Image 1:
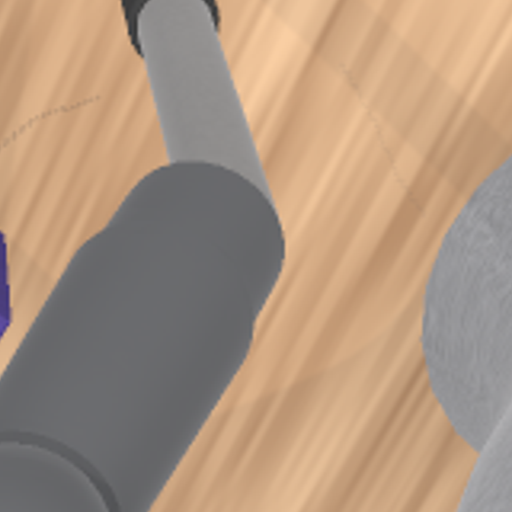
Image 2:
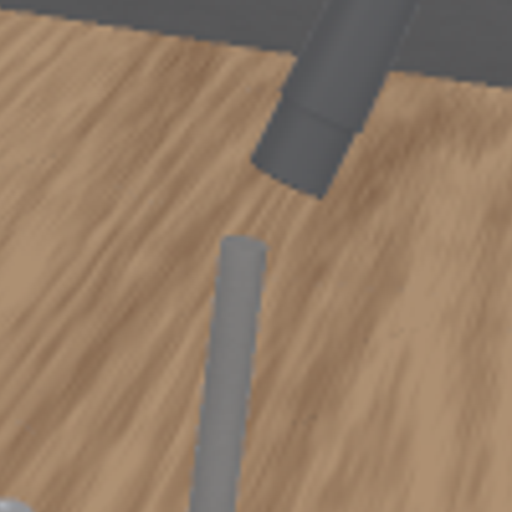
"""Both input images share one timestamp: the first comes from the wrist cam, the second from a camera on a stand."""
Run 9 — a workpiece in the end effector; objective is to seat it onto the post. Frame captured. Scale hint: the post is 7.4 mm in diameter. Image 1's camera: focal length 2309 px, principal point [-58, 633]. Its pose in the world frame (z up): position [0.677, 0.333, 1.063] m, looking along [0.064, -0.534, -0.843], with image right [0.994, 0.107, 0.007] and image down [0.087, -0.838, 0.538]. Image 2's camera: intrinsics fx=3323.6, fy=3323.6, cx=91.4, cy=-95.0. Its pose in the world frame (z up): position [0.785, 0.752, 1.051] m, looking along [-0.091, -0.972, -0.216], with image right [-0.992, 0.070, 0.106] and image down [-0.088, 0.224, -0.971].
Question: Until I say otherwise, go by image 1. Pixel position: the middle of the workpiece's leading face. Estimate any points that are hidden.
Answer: [201, 240]
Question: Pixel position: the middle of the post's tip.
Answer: [234, 233]
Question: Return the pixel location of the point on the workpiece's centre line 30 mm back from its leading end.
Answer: [75, 441]
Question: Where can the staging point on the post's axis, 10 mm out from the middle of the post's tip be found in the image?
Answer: [249, 285]
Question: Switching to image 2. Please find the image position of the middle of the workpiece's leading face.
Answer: [286, 180]
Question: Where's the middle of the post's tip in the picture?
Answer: [244, 243]
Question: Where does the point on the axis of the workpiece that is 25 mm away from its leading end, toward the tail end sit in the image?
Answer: [358, 34]
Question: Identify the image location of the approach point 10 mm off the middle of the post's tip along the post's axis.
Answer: [251, 182]
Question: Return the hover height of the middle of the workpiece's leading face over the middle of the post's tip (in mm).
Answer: 12 mm
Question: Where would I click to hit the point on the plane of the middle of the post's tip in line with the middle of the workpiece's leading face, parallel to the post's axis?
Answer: [277, 254]
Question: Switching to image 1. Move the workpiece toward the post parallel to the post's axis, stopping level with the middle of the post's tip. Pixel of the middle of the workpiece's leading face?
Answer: [185, 180]
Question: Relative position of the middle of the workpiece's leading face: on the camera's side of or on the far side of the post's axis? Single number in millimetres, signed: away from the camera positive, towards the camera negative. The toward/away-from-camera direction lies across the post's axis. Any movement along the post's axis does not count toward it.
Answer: -6
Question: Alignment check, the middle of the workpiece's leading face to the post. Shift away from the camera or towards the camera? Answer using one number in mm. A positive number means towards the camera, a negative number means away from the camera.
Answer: -6
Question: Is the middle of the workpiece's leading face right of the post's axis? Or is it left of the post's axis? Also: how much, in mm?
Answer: left, 3 mm
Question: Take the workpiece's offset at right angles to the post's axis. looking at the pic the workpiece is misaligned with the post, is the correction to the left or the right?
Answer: to the right
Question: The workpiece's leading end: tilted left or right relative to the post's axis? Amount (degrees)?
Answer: right, 21°
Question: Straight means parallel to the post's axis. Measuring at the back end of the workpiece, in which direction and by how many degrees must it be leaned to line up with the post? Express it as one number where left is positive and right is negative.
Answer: -21°
